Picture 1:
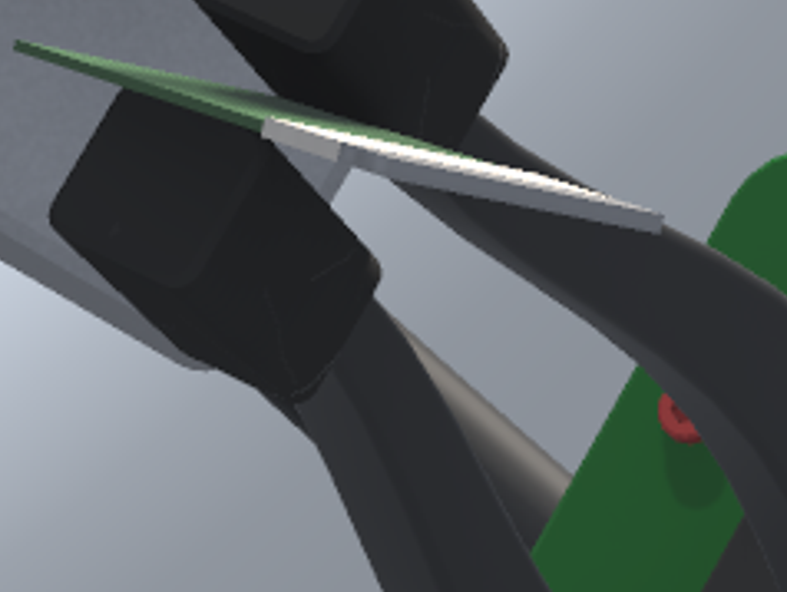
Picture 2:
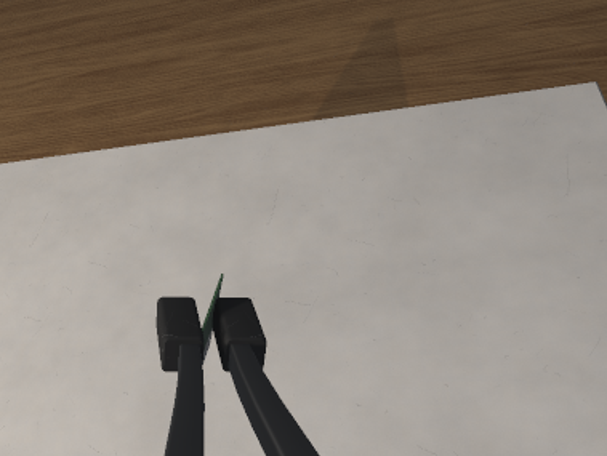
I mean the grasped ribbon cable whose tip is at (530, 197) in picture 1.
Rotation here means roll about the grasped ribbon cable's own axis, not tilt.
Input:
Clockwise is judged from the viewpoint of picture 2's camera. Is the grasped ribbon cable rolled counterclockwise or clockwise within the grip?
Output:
clockwise
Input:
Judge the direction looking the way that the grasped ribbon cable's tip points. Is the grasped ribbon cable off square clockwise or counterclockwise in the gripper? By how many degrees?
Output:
clockwise, 21°
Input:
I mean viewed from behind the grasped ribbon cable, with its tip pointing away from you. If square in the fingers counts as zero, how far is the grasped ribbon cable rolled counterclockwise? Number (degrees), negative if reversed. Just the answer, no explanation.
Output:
-21
